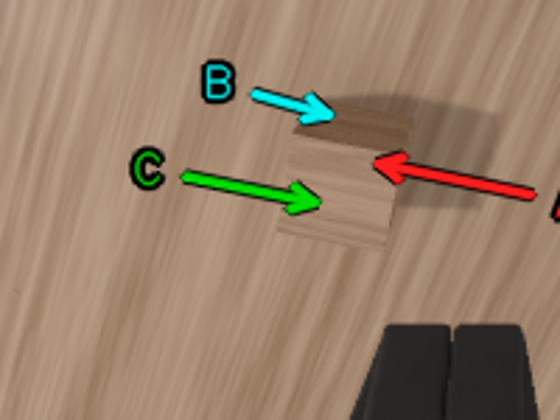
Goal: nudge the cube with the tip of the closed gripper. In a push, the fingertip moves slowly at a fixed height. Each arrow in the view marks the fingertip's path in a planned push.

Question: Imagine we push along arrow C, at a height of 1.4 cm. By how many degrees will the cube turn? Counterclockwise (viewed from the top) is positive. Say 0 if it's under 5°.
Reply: 31
